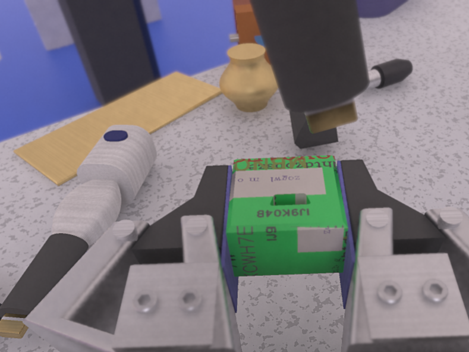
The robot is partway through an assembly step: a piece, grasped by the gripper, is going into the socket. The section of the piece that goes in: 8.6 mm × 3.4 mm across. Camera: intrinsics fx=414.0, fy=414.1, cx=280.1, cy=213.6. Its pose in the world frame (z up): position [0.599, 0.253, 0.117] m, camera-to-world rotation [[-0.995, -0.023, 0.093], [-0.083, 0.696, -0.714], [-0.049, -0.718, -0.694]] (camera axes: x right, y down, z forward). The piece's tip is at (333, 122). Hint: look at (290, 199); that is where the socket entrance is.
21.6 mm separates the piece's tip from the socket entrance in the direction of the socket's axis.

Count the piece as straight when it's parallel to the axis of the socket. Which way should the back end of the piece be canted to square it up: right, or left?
It should be canted right.

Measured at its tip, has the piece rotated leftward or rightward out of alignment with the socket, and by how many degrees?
Rightward, 15°

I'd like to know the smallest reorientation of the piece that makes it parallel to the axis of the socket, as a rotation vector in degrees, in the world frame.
[1, -15, 0]

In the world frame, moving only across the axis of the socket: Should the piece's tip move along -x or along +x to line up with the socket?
+x

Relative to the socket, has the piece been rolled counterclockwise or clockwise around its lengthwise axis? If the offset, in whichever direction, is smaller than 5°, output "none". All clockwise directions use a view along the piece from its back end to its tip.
none

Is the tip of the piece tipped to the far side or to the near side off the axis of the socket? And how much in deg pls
1° to the far side

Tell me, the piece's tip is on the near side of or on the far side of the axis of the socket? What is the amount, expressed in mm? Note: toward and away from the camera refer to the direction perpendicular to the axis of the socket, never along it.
3.5 mm to the near side
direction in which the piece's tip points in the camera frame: [0.29, 0.69, 0.67]
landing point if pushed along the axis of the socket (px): (328, 210)
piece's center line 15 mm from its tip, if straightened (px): (338, 37)
